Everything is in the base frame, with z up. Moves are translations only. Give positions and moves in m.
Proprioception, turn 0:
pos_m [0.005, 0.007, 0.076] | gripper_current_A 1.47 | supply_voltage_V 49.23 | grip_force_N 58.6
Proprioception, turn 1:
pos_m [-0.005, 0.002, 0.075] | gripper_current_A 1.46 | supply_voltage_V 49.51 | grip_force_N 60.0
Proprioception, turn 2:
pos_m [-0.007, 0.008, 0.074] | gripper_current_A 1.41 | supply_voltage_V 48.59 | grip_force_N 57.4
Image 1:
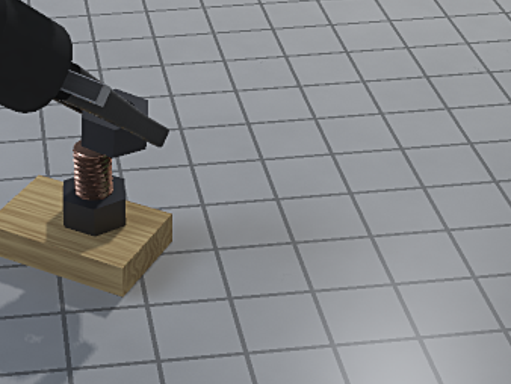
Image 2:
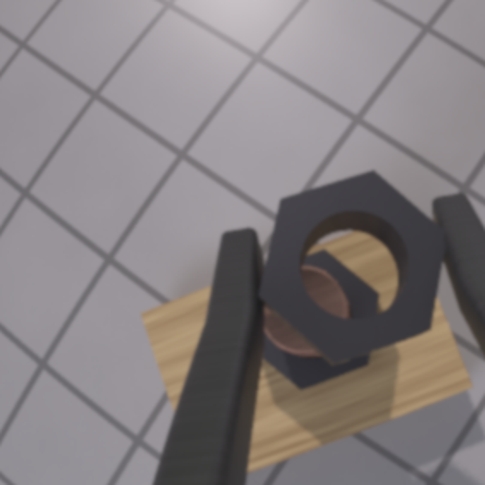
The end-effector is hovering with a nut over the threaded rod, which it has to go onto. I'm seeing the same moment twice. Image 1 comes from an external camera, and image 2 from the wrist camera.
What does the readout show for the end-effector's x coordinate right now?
-0.007

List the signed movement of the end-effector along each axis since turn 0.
[-0.012, 0.001, -0.002]

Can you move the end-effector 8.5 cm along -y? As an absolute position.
[-0.007, -0.077, 0.074]
